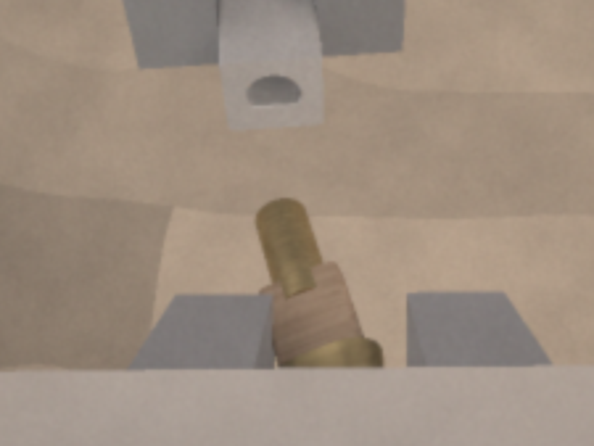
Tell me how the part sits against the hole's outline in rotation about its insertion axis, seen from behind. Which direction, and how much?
Counterclockwise, 14 degrees
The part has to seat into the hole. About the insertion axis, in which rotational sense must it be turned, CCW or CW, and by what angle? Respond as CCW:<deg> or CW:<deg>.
CW:14
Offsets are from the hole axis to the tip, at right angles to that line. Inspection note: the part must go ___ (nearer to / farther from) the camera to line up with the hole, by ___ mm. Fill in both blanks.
Nearer to, 7.9 mm
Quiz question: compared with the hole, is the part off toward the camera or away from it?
Away from it
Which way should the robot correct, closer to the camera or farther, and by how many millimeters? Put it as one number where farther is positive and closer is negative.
-7.9 mm
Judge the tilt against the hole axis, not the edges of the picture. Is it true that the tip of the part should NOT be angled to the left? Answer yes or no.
yes
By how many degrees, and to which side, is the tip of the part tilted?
10° to the left
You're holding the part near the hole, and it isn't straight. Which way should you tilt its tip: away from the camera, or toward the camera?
toward
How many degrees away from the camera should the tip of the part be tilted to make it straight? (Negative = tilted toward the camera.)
-5°
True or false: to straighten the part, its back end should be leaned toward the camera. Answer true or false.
false
